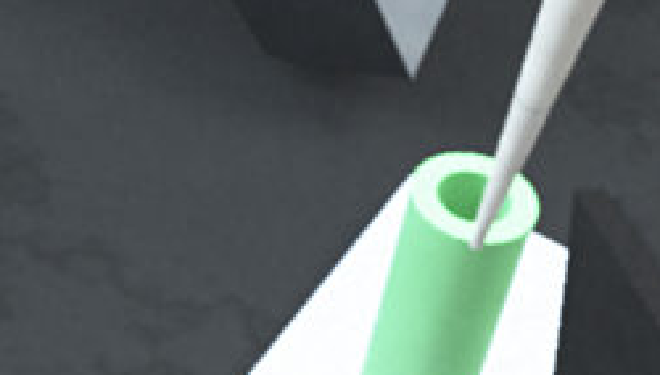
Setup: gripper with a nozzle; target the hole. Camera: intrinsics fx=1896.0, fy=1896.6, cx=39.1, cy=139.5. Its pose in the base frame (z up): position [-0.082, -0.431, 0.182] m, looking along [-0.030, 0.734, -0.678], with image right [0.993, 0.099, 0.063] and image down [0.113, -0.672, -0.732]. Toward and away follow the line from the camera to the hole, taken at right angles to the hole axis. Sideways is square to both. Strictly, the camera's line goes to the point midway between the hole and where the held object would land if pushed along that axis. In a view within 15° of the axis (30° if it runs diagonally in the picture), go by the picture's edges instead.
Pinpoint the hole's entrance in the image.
(474, 197)
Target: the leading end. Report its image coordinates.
(475, 245)
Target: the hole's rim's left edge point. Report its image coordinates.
(436, 185)
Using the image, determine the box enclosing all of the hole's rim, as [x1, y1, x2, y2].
[435, 170, 512, 224]
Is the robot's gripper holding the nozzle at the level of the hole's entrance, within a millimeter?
yes
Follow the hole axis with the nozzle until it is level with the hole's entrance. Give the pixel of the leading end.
(475, 246)
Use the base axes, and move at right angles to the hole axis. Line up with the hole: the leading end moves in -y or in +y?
+y
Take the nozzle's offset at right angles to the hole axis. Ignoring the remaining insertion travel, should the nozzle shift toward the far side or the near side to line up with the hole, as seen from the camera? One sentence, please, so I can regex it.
It should shift toward the far side.
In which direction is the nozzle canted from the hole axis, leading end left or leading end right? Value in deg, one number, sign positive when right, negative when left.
-3.0
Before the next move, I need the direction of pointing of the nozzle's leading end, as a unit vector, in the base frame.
[-0.06, -0.03, -1.00]
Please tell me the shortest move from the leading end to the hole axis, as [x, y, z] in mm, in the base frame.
[0.3, 6.7, 0.0]
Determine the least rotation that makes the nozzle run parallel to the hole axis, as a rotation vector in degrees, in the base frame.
[2, -4, 0]
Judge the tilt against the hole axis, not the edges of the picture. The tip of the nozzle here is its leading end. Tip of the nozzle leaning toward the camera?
Yes
